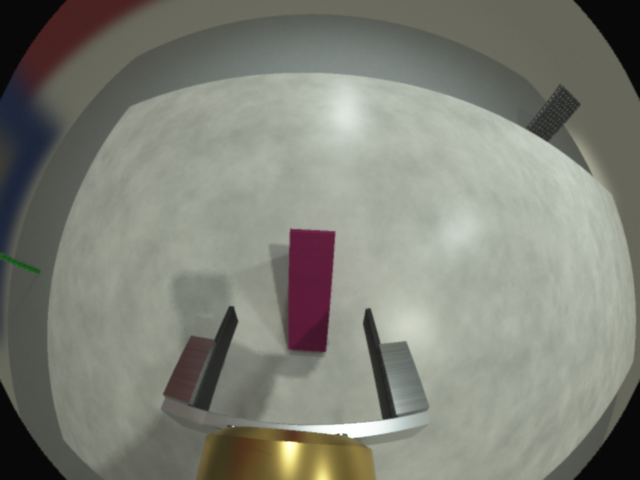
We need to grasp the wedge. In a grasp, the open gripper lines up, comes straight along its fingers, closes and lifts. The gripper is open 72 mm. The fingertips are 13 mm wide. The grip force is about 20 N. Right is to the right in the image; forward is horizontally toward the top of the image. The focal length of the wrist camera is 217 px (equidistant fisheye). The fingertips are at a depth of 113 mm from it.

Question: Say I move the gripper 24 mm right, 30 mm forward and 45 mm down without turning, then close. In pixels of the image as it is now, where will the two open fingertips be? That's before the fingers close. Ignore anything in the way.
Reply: (288, 278) and (379, 277)

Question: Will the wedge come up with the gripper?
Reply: Yes

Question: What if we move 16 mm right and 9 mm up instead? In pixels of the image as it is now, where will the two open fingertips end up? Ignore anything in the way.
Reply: (258, 316) and (396, 314)

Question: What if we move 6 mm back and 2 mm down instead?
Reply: (236, 325) and (363, 327)

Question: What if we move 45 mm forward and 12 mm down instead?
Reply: (248, 245) and (357, 246)
